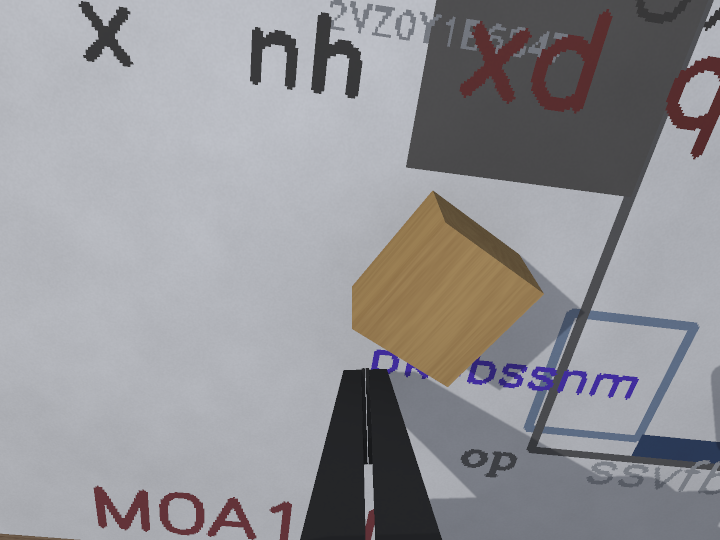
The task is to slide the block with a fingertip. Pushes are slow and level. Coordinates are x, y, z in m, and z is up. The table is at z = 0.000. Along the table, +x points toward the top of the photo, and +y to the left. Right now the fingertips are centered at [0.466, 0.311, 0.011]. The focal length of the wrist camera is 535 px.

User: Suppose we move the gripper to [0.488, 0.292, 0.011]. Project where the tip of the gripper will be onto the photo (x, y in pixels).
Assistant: [425, 328]

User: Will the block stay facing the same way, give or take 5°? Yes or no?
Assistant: No

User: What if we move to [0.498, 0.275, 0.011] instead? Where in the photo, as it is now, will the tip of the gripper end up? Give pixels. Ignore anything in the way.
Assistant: [481, 301]

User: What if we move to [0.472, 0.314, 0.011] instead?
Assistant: [357, 367]

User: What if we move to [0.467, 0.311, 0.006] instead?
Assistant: [365, 371]
